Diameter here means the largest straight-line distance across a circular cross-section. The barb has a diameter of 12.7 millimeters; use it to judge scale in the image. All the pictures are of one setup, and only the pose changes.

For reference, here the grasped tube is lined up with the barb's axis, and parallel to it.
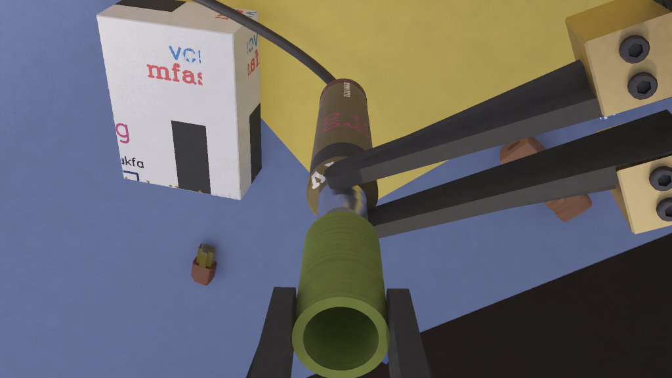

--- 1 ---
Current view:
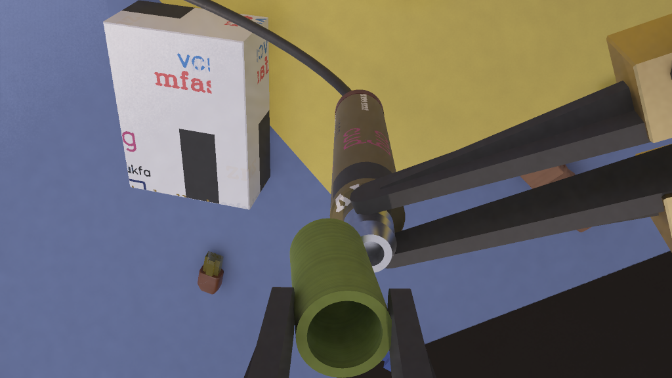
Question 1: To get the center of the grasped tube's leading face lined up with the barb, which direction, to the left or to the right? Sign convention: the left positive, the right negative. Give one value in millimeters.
-9.8

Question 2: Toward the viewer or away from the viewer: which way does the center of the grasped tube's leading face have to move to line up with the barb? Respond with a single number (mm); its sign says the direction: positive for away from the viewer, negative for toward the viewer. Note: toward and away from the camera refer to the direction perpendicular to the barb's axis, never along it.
1.2

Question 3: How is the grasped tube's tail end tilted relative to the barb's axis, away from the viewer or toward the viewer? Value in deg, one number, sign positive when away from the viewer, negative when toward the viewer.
-4

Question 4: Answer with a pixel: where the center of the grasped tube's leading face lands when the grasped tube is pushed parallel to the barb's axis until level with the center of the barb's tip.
(327, 249)

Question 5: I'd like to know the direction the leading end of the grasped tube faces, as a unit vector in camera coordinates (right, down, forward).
[-0.10, -0.30, 0.95]

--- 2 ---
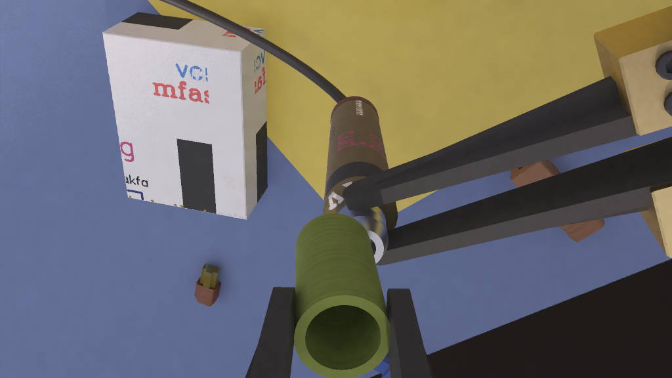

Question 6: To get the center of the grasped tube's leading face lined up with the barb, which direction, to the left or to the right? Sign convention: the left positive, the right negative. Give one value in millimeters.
-6.6

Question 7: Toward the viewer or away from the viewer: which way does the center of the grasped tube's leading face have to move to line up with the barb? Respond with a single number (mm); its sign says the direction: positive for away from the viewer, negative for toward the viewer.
1.7

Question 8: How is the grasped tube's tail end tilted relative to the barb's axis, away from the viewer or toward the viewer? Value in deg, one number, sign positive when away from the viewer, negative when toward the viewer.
0

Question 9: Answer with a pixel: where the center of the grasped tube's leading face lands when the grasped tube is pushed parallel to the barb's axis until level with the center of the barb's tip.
(333, 242)

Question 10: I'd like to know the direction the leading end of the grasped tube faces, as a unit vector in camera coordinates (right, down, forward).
[-0.05, -0.35, 0.94]

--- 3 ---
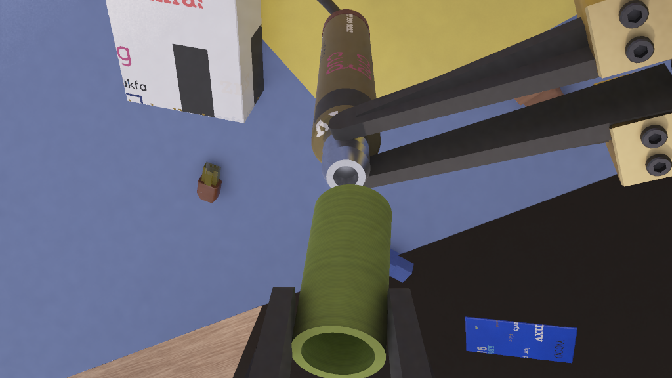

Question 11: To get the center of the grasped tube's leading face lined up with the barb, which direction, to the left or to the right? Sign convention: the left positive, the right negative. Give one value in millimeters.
1.6

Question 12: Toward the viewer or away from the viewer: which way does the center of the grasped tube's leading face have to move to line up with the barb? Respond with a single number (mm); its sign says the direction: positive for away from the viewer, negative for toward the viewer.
4.0

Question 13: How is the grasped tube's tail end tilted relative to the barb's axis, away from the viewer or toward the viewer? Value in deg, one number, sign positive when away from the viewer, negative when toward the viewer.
12

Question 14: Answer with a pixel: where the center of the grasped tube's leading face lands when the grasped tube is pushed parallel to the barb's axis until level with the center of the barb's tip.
(352, 163)

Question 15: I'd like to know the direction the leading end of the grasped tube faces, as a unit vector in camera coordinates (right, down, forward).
[0.09, -0.67, 0.73]

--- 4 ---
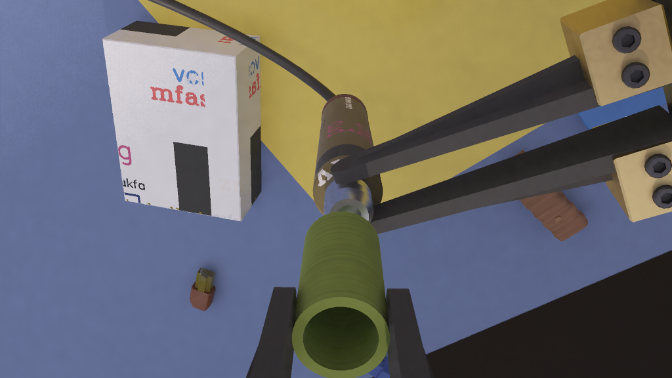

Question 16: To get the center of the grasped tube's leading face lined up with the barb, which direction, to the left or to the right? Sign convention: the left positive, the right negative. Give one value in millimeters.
-1.8

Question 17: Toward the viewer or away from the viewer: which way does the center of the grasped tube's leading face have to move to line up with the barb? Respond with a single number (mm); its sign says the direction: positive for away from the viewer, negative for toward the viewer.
-1.0

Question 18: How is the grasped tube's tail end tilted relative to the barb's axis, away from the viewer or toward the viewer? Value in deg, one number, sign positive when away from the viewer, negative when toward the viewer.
4

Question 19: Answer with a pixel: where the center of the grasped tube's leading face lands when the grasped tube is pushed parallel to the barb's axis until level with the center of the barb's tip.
(341, 221)

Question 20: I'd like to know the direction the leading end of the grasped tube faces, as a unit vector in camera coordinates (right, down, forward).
[0.01, -0.37, 0.93]

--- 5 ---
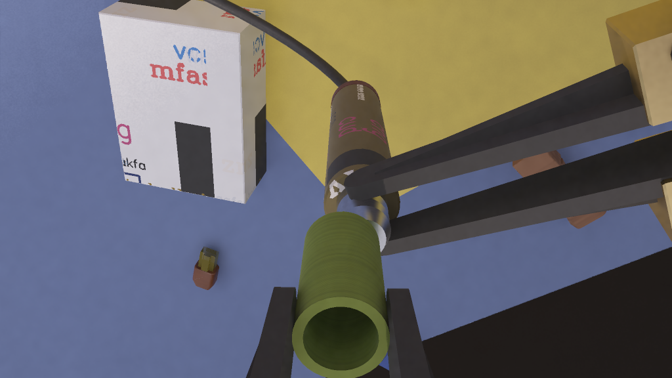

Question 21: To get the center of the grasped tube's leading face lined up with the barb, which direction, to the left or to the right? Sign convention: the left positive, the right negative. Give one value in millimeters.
-5.0

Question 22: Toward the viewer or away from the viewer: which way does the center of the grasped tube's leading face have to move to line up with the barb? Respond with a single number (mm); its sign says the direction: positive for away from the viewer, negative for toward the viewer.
-1.2

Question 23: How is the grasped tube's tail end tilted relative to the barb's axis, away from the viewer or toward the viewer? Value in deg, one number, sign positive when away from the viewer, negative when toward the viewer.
0

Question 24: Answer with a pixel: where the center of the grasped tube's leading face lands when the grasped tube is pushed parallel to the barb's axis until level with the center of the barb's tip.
(341, 244)

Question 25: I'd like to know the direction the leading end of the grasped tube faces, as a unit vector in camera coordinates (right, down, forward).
[0.01, -0.37, 0.93]

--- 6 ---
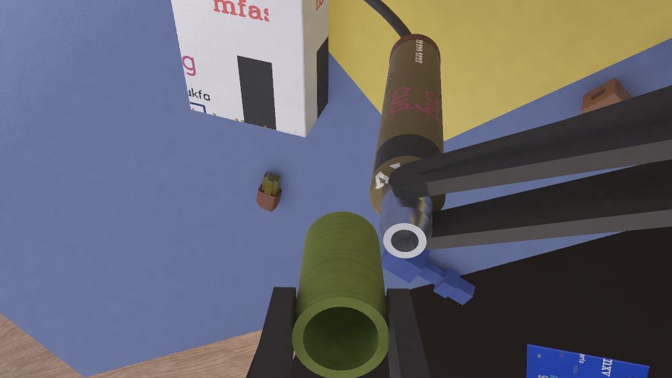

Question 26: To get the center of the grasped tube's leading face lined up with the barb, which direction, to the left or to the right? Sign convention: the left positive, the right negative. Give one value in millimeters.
-14.0

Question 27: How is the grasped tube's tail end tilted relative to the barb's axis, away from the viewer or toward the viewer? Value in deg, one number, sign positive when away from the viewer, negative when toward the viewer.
-10

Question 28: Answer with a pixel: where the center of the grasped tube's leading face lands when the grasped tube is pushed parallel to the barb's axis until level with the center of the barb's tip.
(344, 233)

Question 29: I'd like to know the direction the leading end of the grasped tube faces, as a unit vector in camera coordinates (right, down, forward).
[0.01, -0.37, 0.93]

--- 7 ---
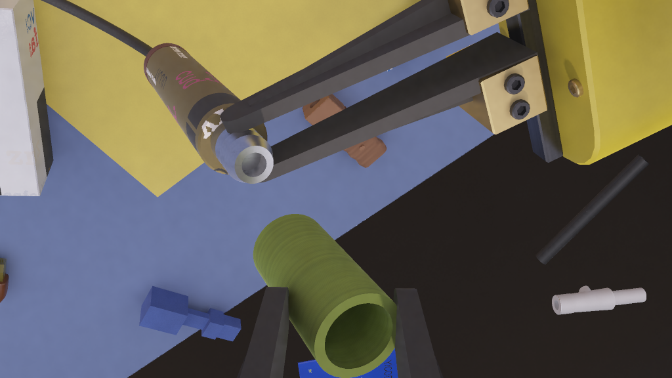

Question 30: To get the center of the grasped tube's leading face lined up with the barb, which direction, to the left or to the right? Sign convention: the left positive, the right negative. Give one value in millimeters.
0.4

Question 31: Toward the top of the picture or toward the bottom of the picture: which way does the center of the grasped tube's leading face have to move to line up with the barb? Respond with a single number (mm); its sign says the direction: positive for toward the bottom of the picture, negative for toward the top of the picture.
-11.6

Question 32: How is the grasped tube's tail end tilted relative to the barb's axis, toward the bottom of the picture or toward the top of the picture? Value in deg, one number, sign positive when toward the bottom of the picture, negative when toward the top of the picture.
-1

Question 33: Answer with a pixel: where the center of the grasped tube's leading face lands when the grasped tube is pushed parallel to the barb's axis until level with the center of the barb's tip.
(258, 207)

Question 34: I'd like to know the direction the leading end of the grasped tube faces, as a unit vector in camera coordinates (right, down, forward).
[-0.40, -0.35, 0.85]
